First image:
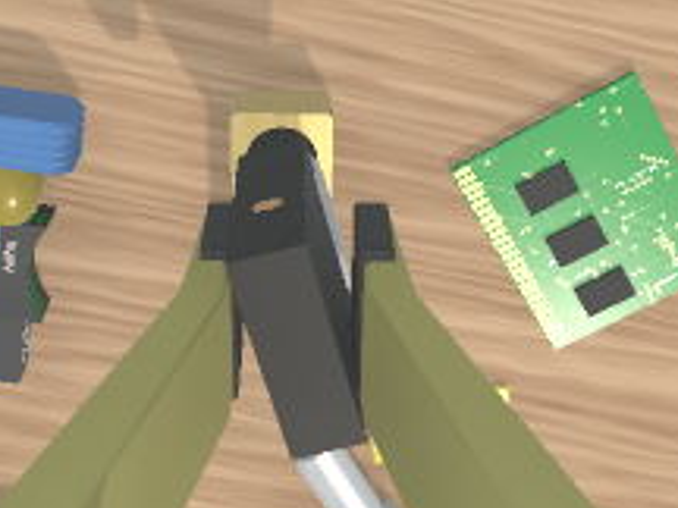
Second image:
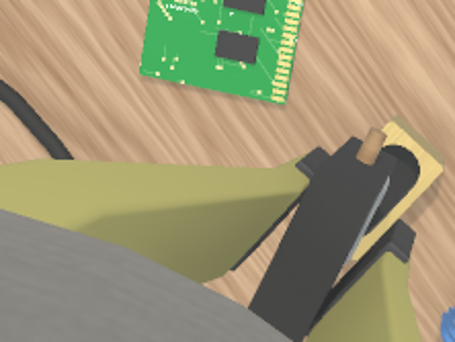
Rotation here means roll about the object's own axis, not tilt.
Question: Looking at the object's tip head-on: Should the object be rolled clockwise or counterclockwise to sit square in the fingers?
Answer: counterclockwise
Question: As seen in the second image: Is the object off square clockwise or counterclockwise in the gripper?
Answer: counterclockwise
